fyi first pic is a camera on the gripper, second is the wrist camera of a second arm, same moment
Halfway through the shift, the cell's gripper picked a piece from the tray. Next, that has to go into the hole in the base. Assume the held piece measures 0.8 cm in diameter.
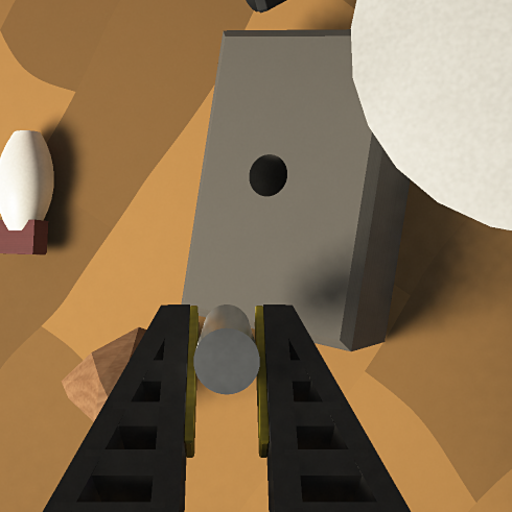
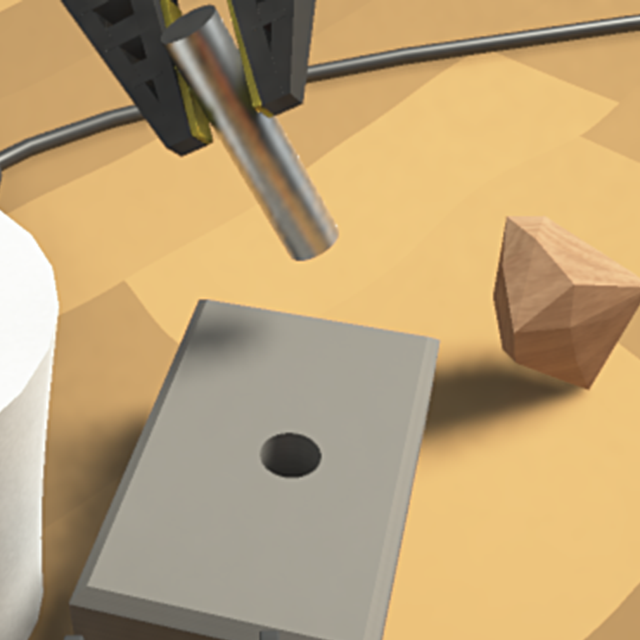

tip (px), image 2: [313, 242]
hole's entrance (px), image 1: [267, 175]
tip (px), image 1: [226, 327]
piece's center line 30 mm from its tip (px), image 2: [212, 66]
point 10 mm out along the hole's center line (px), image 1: [244, 167]
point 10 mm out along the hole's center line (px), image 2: [293, 402]
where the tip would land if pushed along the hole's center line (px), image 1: [261, 322]
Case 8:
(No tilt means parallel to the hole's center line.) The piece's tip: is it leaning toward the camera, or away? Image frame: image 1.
away
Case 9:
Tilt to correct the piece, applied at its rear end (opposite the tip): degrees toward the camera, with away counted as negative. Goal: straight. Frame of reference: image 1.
-28.9°
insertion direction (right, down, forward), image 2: [0.02, 0.70, 0.72]
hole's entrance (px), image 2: [290, 455]
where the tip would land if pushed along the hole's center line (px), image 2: [308, 315]
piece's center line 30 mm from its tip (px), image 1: [226, 353]
